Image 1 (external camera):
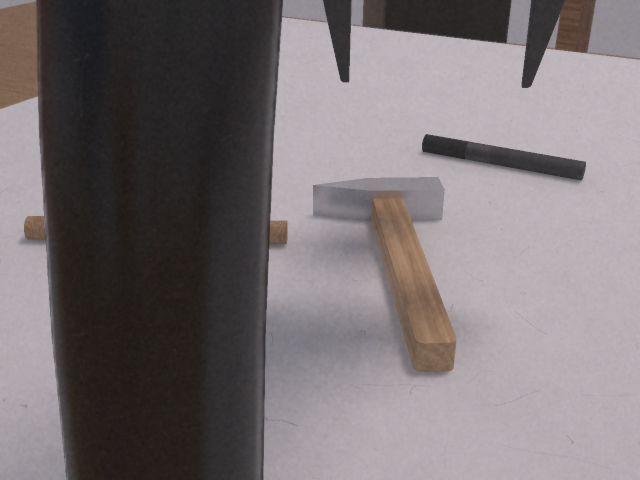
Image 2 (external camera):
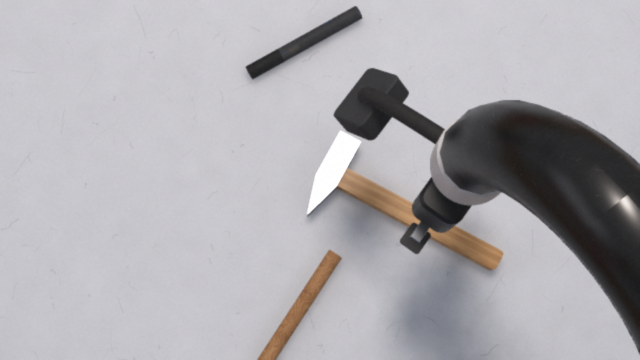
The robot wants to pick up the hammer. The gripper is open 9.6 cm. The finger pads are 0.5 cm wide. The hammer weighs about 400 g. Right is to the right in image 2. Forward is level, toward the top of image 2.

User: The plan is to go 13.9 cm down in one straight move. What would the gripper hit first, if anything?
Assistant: The table
